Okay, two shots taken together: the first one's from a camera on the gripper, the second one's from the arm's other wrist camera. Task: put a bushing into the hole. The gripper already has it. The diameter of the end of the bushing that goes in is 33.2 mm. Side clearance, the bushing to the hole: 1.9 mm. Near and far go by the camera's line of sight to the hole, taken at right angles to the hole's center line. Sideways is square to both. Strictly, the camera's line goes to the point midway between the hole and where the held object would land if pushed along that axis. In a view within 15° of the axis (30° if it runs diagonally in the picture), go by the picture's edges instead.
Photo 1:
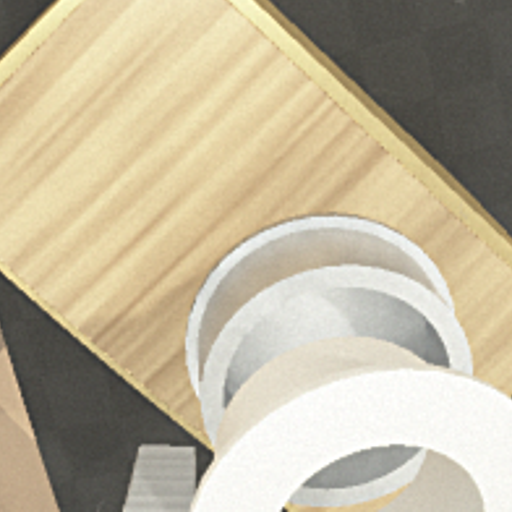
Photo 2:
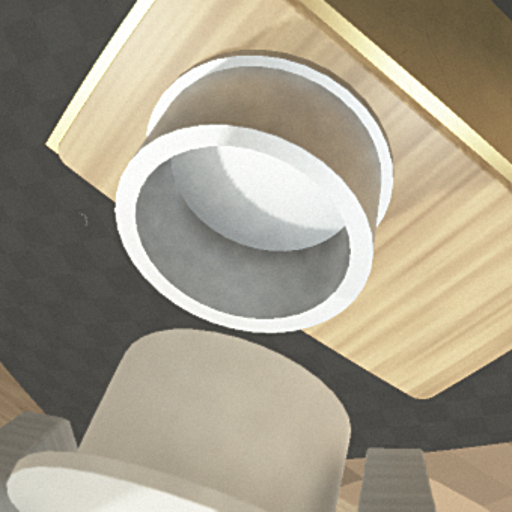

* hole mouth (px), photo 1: (338, 392)
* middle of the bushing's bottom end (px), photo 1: (336, 446)
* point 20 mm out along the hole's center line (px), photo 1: (358, 449)
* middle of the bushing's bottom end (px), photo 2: (232, 409)
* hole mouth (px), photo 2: (239, 241)
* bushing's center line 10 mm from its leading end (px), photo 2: (212, 470)
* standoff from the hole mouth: 29.2 mm
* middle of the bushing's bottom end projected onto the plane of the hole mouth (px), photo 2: (271, 269)
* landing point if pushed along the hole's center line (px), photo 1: (311, 361)

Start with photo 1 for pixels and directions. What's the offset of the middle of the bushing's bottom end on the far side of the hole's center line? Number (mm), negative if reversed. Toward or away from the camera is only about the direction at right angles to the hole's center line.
-6.9

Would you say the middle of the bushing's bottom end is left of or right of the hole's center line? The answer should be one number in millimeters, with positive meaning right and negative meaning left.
-2.7
